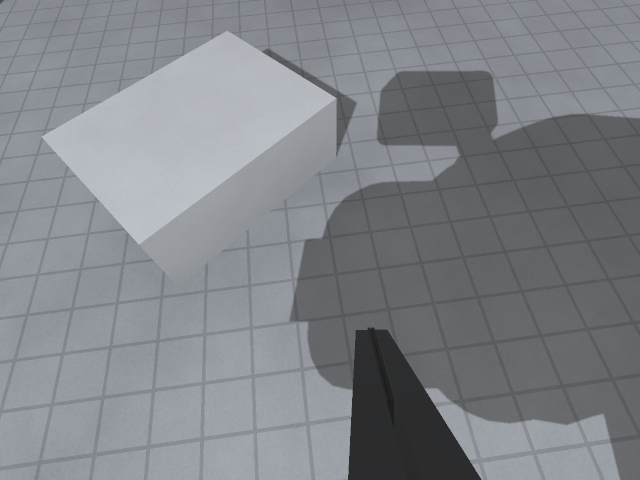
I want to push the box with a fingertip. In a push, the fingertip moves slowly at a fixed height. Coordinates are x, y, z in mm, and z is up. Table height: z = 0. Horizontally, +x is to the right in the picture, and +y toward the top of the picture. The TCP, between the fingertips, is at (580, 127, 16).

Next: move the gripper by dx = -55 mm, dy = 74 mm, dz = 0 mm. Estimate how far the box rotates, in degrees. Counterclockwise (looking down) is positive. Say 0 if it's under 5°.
0

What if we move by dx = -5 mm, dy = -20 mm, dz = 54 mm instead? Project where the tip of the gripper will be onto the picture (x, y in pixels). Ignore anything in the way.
(376, 403)

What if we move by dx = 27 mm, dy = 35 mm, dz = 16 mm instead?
(459, 213)

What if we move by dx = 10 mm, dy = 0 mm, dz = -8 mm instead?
(400, 356)

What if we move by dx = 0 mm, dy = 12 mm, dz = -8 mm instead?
(365, 317)

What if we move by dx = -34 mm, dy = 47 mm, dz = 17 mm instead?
(255, 182)
